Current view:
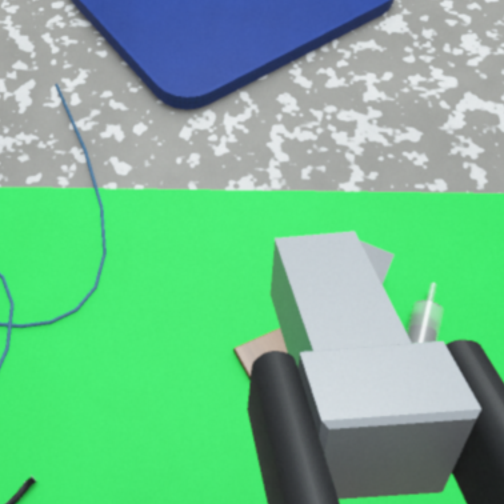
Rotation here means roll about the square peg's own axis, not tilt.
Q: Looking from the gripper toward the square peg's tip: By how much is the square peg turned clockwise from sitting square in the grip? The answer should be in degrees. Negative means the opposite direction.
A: -1.5

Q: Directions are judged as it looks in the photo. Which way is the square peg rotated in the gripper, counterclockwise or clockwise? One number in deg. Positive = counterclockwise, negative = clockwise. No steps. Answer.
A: +1.5
